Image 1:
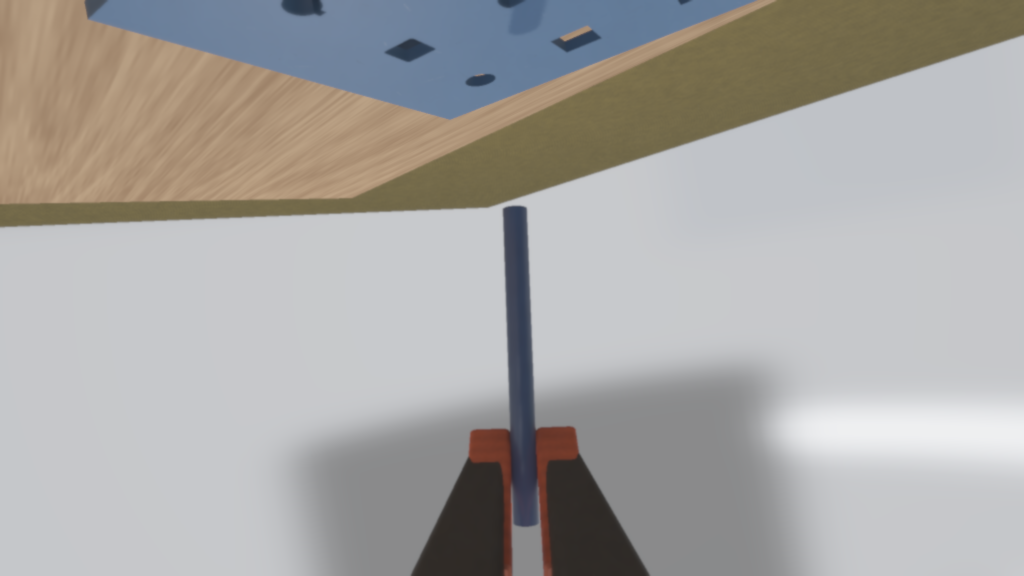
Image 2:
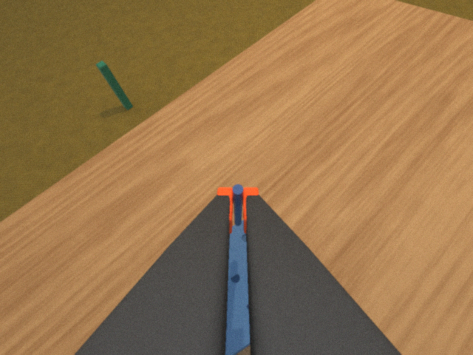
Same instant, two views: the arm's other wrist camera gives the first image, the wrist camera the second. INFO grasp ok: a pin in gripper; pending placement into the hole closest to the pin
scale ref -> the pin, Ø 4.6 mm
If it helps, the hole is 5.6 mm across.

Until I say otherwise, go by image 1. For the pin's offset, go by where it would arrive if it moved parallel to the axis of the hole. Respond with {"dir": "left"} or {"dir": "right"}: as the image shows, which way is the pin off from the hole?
{"dir": "right"}
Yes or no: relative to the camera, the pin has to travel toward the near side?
Yes
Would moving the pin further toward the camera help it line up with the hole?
Yes
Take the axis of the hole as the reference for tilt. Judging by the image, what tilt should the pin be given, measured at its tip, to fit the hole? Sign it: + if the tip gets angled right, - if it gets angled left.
-8°
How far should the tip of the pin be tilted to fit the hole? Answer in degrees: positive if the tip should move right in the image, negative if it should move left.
-8°
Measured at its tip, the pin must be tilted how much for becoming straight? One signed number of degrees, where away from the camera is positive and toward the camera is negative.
-8°
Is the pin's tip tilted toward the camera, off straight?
No.
